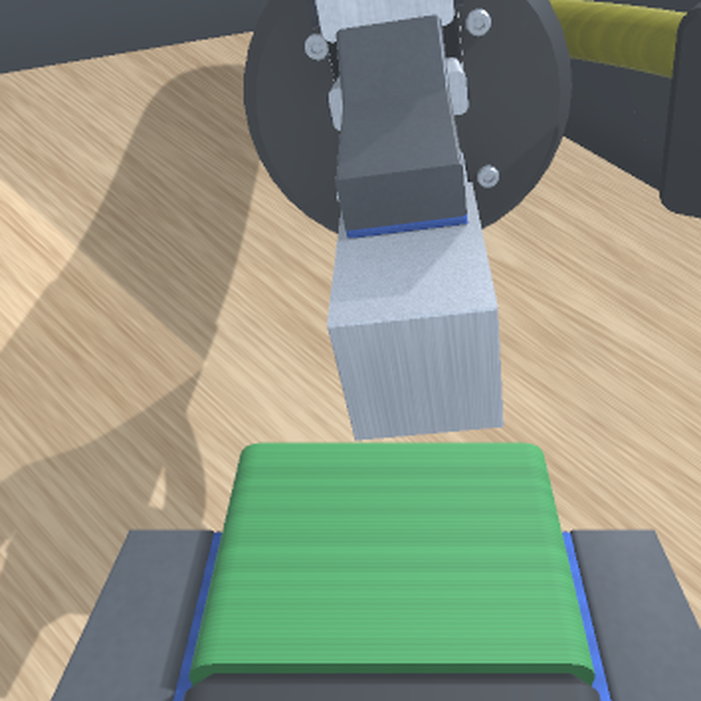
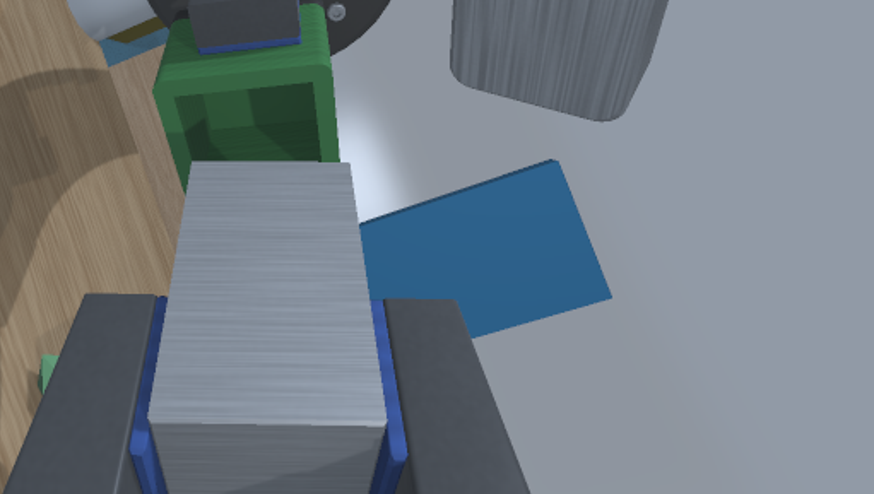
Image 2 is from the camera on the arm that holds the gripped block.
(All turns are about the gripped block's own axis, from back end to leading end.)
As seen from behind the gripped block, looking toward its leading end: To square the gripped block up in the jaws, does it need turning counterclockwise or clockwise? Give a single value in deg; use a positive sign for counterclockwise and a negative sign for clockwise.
-1
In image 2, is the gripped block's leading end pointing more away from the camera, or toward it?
away
